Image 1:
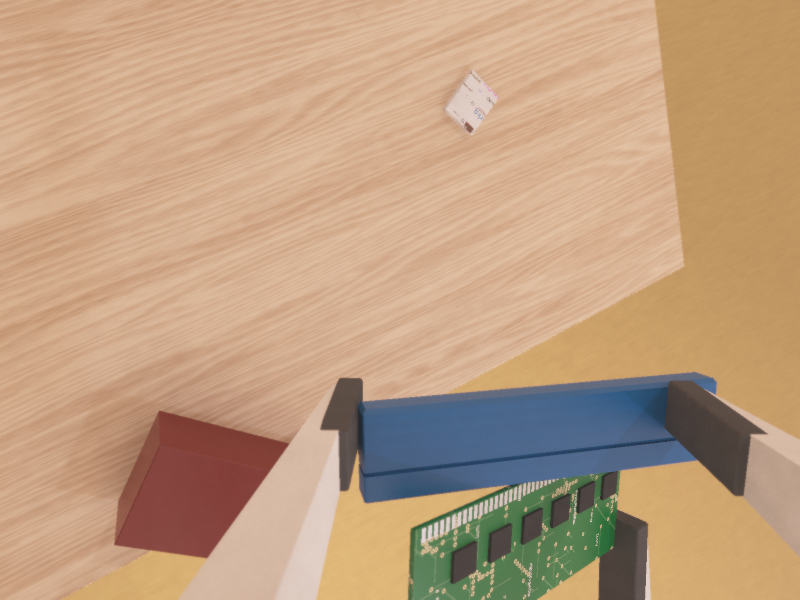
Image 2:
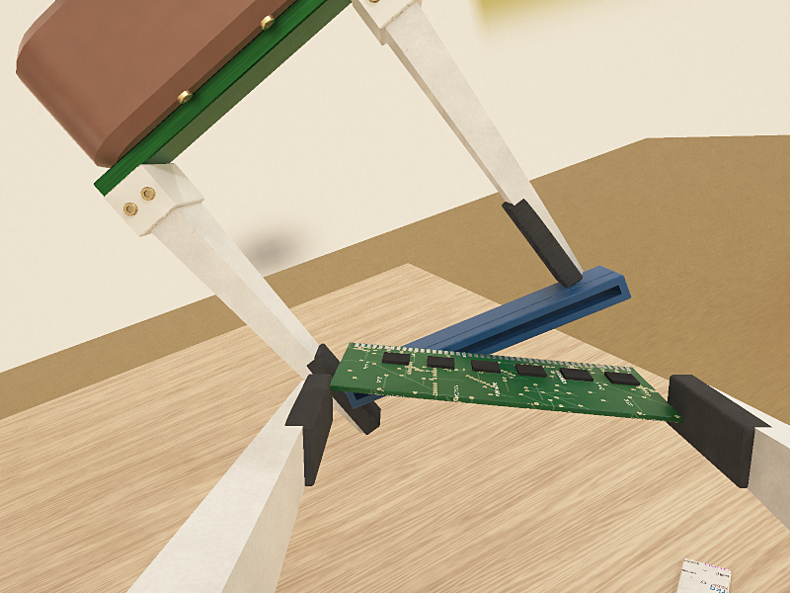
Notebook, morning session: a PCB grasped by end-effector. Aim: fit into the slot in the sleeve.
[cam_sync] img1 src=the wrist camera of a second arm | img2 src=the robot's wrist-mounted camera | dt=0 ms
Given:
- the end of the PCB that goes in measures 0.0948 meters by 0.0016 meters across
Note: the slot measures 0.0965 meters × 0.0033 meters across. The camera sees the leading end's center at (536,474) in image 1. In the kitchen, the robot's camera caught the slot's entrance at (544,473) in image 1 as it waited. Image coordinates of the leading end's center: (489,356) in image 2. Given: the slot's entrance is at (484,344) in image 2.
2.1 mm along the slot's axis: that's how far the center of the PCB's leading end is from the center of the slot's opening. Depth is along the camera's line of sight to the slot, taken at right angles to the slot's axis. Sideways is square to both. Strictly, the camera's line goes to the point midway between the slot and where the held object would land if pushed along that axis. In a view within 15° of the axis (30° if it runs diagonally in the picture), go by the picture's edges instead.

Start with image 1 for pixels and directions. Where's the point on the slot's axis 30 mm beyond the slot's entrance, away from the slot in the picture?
(542,574)

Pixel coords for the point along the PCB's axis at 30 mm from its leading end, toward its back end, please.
(530,572)

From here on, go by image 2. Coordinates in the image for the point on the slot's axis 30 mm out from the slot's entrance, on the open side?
(497,373)

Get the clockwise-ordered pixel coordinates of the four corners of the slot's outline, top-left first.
(355,391), (616,286), (619,294), (358,399)

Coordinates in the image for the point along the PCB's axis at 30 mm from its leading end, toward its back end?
(499,390)

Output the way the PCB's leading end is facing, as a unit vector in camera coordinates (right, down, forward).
[0.06, -0.22, 0.97]

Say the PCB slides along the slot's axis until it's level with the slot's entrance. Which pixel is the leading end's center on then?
(488,354)

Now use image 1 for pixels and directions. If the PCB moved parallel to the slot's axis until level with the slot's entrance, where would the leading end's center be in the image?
(537,467)

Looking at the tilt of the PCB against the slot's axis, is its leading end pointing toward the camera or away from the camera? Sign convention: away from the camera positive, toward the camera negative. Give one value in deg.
1

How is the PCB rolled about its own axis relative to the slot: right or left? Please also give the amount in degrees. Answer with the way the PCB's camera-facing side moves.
right, 27 deg

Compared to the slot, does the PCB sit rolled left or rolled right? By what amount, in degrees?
right, 27 deg

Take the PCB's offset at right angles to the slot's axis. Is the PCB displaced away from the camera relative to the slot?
Yes

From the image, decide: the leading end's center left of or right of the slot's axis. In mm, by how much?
left, 2.0 mm

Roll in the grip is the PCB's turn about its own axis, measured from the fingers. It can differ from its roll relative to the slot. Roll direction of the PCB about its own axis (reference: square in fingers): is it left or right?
right

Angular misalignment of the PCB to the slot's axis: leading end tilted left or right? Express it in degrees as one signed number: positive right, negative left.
3

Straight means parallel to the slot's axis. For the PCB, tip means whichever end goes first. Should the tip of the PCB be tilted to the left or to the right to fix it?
The tip should be tilted to the left.
